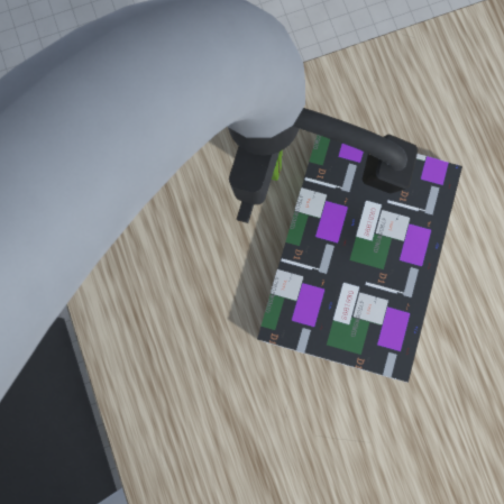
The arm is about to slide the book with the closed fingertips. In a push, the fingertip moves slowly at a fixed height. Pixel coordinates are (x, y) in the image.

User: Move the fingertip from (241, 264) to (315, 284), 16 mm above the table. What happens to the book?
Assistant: It slides, and turns counterclockwise by about 15° (seen from above).
